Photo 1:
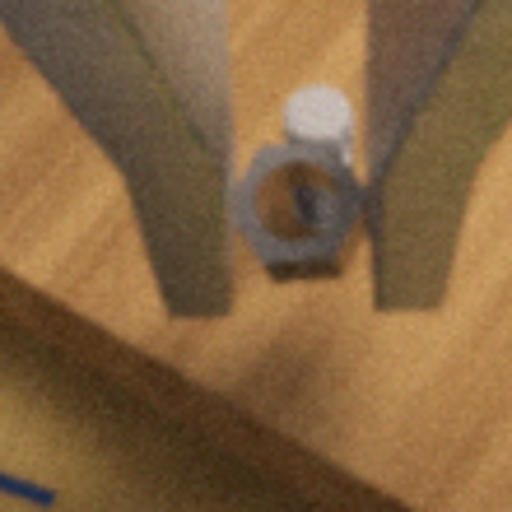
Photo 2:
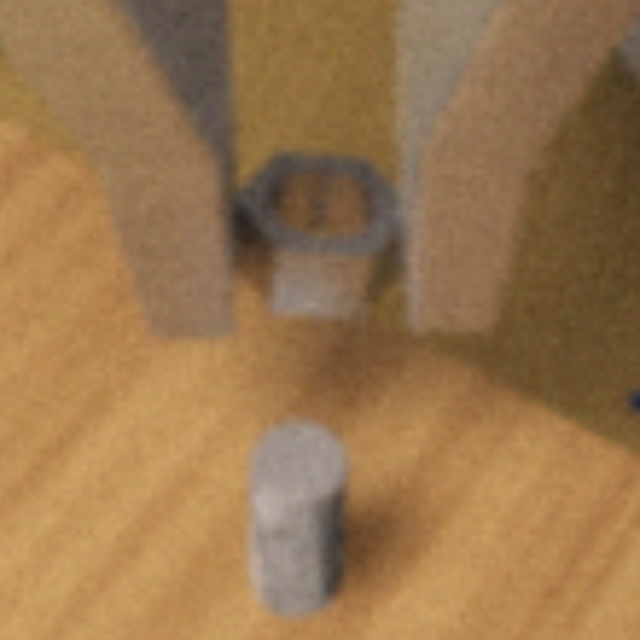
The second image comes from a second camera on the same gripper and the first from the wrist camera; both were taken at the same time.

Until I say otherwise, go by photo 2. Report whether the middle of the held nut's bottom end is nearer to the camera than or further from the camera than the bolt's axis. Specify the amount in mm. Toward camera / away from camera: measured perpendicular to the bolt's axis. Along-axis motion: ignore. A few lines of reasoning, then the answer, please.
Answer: Photo 2: lower end at (314, 266), bolt at (299, 460)
Photo 1: lower end at (306, 224), bolt at (317, 112)
Let g be the gap along the axis, d the offset away from photo 2's camera, and s the offset to the right in photo 2
s ≈ 0.8 mm
In photo 2 it looks 16.0 mm out along the axis: 0.56 g + 0.83 d = 16.0
In photo 1 it looks -11.7 mm out along the axis: 0.59 g - 0.81 d + 0.06 s = -11.7
Solving: g = 3.4 mm, d = 17.0 mm
Final answer: further, 17.0 mm
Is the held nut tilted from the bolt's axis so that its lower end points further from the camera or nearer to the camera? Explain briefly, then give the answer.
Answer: Lower end at (314, 266)
10 mm back along its center line: (328, 171)
If it were straight, that would be at (317, 186)
The difference has a component of 17.1 px further from the camera
At about 9.42 px/mm, that's 17.1 / 9.42 = 1.8 mm
Its rear end leans asin(1.8 / 10) = 10° that way, so its lower end points nearer to the camera
Final answer: nearer
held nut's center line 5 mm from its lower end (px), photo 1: (299, 206)
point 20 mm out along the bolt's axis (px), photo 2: (303, 303)
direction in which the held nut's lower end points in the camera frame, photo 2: [-0.12, 0.79, 0.61]
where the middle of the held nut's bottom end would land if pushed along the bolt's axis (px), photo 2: (313, 292)
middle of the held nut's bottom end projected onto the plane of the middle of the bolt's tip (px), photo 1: (308, 241)
